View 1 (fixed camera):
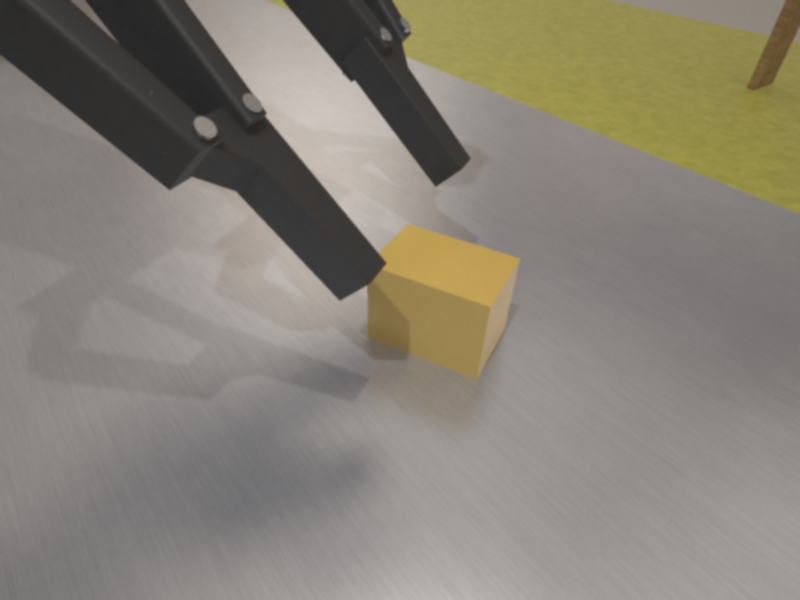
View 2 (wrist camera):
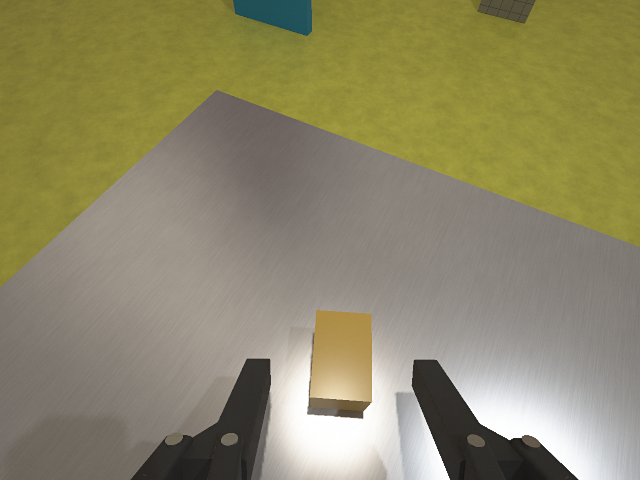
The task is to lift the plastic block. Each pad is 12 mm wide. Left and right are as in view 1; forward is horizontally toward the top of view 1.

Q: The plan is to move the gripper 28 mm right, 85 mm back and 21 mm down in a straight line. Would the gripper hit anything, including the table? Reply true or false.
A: true
